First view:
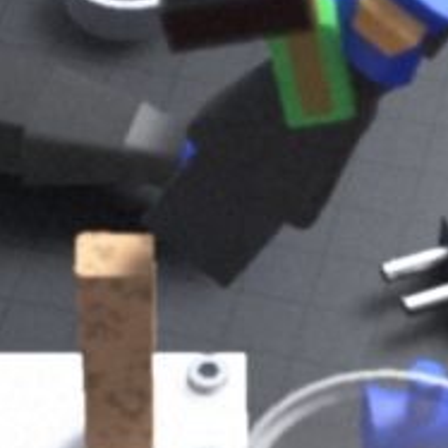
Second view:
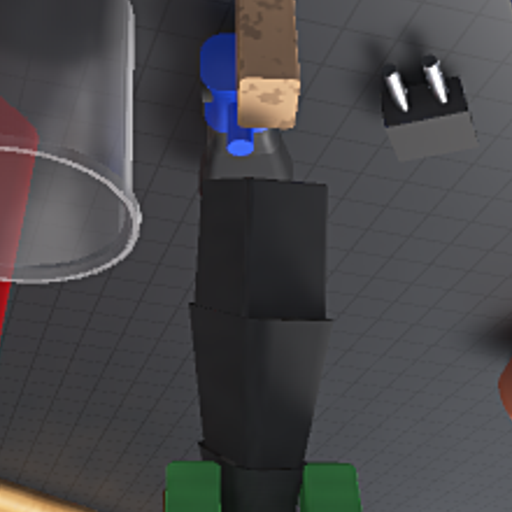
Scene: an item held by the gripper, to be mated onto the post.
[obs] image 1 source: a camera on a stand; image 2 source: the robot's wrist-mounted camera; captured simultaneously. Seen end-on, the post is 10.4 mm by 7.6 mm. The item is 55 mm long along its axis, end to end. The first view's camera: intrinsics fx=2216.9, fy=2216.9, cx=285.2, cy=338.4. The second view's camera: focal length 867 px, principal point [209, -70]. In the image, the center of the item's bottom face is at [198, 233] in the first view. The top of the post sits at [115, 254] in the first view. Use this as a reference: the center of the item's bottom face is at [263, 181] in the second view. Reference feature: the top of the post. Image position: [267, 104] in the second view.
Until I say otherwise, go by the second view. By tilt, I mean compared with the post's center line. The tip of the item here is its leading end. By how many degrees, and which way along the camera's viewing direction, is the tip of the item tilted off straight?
29° toward the camera
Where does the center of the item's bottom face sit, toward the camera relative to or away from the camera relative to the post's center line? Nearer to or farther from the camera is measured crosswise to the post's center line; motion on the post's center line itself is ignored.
away
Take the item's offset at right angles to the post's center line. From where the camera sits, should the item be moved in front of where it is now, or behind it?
in front
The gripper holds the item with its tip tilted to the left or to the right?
The tip is tilted to the right.
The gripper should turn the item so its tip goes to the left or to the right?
So the tip goes to the left.
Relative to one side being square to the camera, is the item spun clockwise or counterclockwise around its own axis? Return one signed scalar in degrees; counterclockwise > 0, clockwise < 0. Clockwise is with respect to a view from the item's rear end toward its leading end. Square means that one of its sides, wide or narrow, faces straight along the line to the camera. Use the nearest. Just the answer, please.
-28
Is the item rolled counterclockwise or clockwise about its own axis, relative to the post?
clockwise
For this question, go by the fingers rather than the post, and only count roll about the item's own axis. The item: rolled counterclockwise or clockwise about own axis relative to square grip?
clockwise
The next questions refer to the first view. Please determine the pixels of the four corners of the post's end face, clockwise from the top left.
[77, 233], [153, 234], [153, 275], [75, 275]
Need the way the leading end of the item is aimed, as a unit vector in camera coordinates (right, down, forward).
[-0.52, 0.54, 0.66]
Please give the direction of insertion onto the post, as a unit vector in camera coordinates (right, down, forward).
[-0.04, 0.65, 0.76]
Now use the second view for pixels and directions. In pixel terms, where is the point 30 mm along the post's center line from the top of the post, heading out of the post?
[276, 342]
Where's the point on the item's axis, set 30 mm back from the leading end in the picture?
[252, 436]
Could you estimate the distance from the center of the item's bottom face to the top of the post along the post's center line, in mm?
4.3 mm
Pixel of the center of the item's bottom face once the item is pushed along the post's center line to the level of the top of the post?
[262, 154]
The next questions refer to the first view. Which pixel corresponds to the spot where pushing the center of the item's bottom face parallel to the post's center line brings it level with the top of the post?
[198, 255]
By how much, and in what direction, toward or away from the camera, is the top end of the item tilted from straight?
3° toward the camera
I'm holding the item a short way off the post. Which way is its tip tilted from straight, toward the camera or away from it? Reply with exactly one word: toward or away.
away
